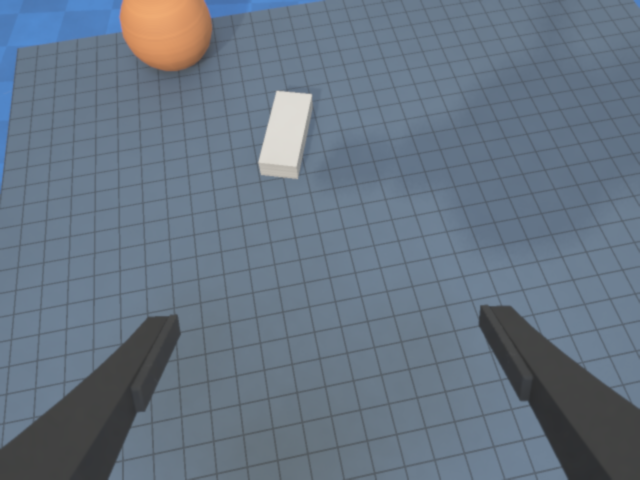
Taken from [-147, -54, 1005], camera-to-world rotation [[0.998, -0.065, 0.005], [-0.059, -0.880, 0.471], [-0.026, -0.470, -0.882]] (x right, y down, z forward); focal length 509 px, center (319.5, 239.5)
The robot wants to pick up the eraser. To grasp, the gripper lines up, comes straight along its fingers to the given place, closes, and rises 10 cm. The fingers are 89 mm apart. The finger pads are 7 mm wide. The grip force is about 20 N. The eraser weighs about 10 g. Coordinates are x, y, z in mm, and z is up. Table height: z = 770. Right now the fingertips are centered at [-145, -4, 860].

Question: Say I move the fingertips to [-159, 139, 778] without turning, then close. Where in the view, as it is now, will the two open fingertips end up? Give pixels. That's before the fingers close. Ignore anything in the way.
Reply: [212, 132] and [368, 127]

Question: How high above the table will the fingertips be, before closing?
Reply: 8 mm

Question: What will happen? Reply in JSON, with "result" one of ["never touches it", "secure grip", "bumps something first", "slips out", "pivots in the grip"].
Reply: {"result": "secure grip"}

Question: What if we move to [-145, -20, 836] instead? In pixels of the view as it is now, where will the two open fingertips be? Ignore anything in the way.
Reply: [195, 395] and [471, 387]

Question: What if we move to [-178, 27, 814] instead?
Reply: [135, 293] and [355, 286]

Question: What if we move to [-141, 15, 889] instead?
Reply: [171, 218] and [507, 207]

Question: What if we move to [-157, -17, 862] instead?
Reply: [132, 367] and [447, 358]
